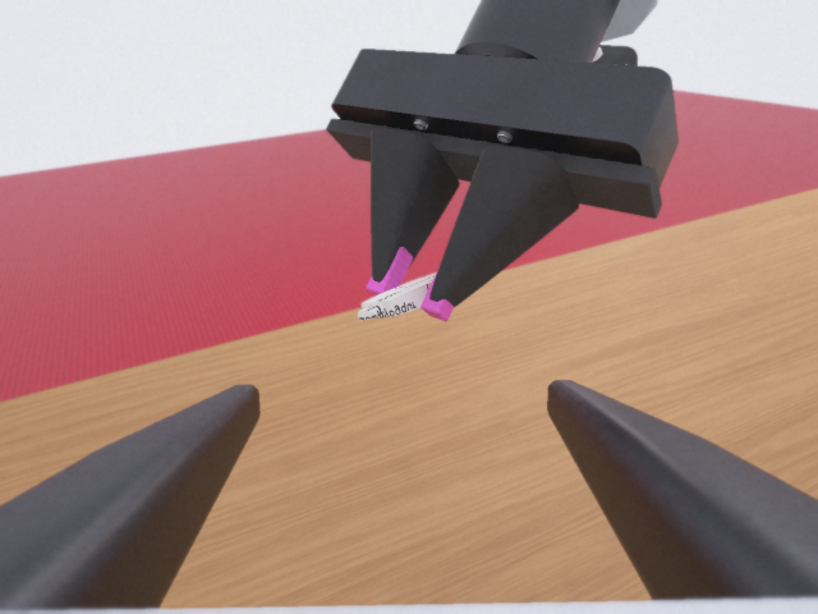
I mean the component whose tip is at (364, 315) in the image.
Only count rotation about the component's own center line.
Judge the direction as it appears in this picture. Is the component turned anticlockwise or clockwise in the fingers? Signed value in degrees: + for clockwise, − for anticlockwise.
-22
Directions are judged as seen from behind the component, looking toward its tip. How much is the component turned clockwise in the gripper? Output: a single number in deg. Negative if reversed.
22
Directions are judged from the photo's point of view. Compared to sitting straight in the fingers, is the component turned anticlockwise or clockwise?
anticlockwise
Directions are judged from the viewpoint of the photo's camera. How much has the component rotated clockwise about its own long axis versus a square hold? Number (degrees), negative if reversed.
-22
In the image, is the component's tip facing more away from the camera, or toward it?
toward
